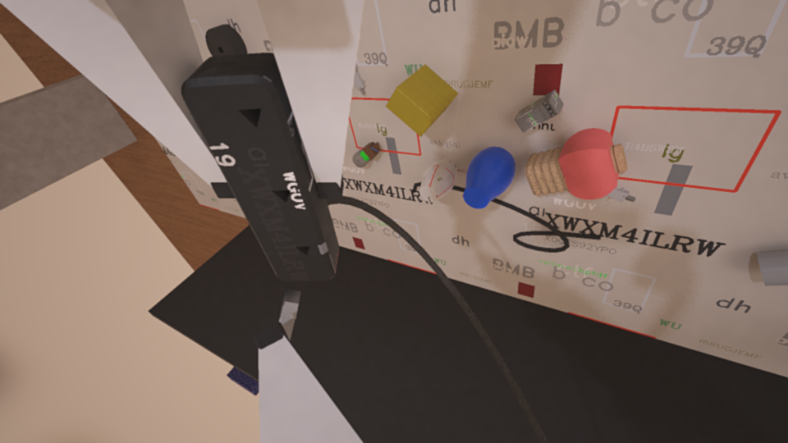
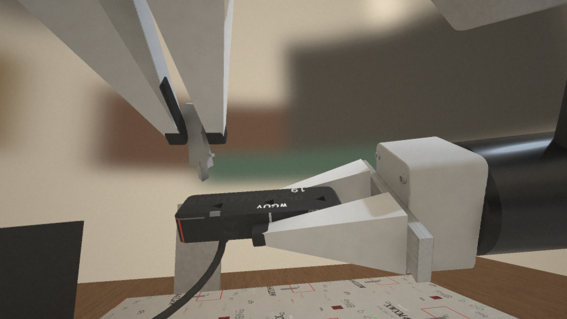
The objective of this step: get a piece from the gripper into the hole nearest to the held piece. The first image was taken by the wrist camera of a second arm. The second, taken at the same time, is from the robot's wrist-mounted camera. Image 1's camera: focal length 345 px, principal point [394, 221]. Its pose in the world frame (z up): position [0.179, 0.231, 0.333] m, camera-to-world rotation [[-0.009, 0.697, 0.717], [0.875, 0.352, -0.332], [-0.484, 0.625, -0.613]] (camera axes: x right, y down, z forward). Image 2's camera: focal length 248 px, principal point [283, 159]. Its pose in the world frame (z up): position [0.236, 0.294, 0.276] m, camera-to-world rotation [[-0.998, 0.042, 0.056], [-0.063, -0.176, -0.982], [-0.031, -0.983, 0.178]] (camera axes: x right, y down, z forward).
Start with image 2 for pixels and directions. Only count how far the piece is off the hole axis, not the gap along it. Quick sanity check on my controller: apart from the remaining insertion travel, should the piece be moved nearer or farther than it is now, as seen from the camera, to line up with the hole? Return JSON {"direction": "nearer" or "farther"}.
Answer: {"direction": "nearer"}
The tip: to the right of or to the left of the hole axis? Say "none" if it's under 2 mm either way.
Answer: left
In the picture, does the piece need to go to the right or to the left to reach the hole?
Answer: It needs to go to the right.
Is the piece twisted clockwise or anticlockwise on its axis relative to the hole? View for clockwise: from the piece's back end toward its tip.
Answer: clockwise
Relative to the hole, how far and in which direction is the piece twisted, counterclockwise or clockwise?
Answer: It's twisted 25.3° clockwise.
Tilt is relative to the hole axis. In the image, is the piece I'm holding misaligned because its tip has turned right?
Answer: No
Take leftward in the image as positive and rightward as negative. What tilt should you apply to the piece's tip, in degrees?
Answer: -1.7°
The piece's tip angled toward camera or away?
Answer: away
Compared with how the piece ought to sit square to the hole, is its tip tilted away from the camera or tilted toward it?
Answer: Away from the camera
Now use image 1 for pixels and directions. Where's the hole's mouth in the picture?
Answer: [304, 249]
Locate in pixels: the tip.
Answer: [292, 292]
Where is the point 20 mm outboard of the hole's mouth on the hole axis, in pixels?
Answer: [293, 296]
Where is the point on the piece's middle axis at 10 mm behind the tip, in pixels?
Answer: [287, 316]
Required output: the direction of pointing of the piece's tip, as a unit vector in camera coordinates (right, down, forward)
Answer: [-0.04, -0.68, 0.73]
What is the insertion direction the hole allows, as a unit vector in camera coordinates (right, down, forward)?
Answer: [0.00, -0.72, 0.70]
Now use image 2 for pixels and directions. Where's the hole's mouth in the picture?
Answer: [218, 205]
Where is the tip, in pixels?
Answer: [203, 179]
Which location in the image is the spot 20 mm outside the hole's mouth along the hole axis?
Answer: [213, 170]
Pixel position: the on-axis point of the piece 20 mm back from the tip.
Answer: [198, 142]
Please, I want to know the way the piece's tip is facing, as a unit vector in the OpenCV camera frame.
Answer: [0.01, 0.93, 0.36]
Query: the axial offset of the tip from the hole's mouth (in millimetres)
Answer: 14
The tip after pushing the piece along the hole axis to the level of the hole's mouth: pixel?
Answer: [207, 203]
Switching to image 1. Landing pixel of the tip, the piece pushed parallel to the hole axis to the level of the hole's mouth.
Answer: [300, 260]
